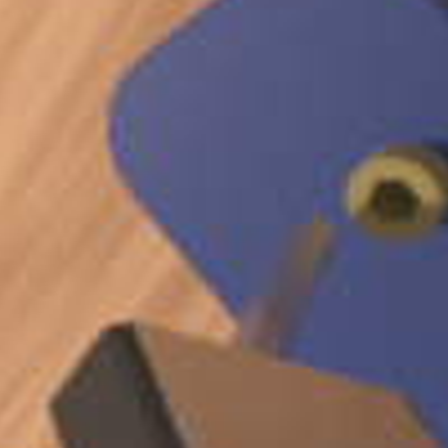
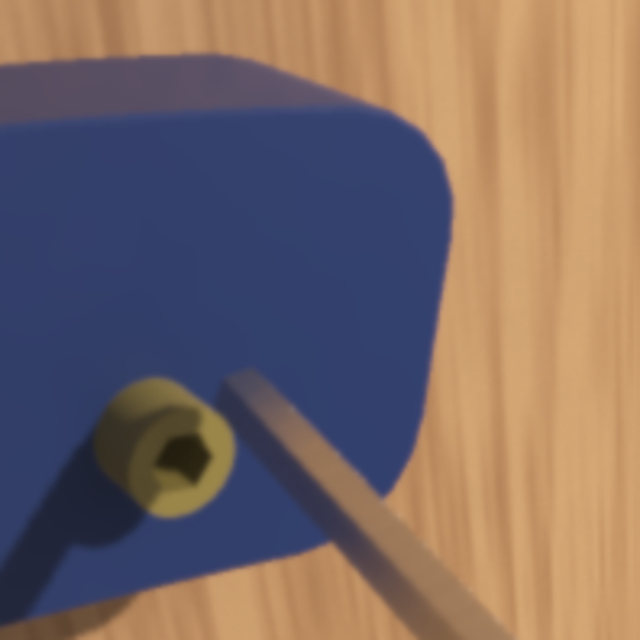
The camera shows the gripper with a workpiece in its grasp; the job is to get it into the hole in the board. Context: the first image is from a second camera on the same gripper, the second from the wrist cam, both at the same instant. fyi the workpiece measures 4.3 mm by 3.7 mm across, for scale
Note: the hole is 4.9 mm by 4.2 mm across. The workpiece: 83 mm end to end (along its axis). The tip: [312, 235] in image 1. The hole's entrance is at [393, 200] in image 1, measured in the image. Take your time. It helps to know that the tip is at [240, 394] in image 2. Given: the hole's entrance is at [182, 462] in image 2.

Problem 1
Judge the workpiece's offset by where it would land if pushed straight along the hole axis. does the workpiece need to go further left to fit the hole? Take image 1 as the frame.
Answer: no
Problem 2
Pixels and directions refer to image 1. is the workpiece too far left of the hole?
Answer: yes
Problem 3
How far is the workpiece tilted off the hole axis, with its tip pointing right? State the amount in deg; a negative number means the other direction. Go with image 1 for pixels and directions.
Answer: -6
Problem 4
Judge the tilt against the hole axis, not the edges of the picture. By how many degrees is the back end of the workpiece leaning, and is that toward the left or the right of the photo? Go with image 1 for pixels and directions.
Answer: 6°, toward the right.
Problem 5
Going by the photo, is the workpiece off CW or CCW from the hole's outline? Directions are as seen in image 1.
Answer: It's off 16° CCW.
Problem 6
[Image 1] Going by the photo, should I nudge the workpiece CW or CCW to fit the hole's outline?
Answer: Nudge it 16° CW.
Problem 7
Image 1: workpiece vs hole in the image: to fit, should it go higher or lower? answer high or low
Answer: high
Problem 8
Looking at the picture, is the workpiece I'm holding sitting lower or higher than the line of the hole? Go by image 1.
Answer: lower
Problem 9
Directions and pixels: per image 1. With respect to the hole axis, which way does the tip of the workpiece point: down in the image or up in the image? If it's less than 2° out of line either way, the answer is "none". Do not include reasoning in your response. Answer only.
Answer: none
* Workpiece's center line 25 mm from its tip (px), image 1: [267, 329]
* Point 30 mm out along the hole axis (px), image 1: [308, 299]
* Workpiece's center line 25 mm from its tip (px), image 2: [417, 586]
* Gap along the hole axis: 4.4 mm
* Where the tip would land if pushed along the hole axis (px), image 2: [211, 372]
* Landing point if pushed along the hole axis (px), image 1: [324, 222]
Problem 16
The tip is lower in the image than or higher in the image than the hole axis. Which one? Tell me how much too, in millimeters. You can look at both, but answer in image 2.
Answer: Higher, 6.0 mm
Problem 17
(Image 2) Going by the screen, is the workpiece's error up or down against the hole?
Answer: The error is up on the screen.
